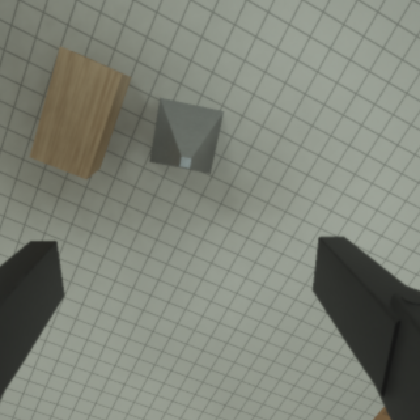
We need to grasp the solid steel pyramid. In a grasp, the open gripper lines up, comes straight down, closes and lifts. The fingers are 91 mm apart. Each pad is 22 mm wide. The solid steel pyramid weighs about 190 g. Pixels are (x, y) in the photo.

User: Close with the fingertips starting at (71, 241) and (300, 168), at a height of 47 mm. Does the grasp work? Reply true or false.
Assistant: false
